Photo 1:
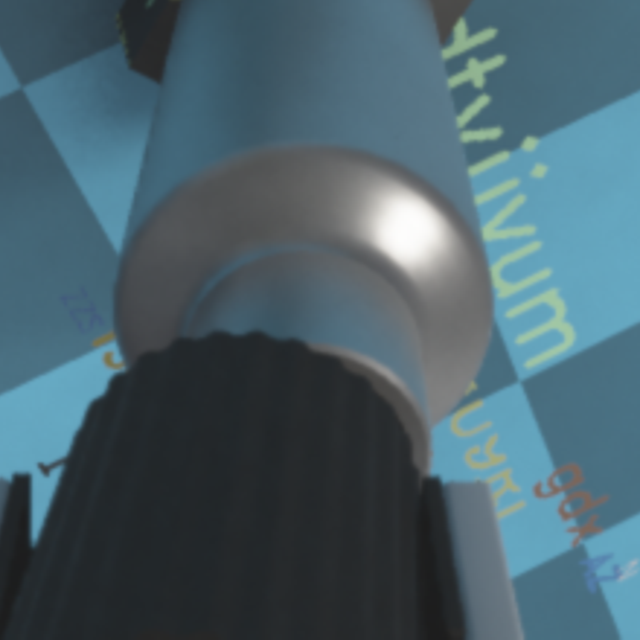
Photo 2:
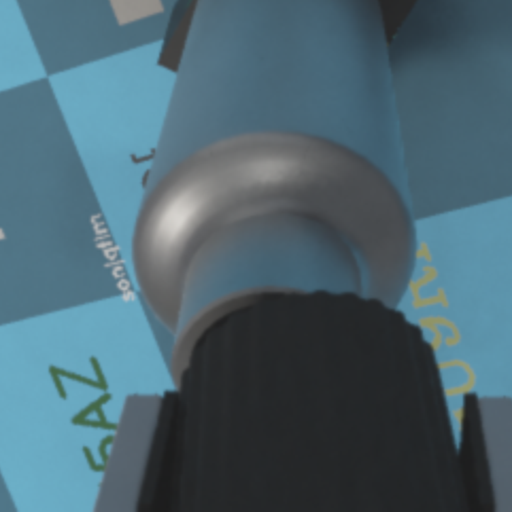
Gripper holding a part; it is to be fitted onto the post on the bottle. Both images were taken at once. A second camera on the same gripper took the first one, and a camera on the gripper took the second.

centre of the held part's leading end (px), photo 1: [243, 488]
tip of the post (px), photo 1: [301, 459]
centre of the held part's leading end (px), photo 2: [310, 392]
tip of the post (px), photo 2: [269, 368]
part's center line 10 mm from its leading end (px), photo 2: [316, 468]
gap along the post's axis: 3.7 mm
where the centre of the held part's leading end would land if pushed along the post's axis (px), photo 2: [311, 367]
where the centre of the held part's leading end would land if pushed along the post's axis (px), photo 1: [245, 457]

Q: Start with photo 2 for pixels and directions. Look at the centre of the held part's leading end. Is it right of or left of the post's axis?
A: right

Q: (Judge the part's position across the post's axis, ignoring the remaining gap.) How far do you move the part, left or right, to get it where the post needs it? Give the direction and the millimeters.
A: 4.8 mm left

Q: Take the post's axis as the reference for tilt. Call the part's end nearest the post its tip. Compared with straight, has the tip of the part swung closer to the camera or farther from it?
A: closer

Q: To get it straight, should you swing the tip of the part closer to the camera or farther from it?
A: farther

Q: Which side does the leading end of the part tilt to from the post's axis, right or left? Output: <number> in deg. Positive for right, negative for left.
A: -3.4
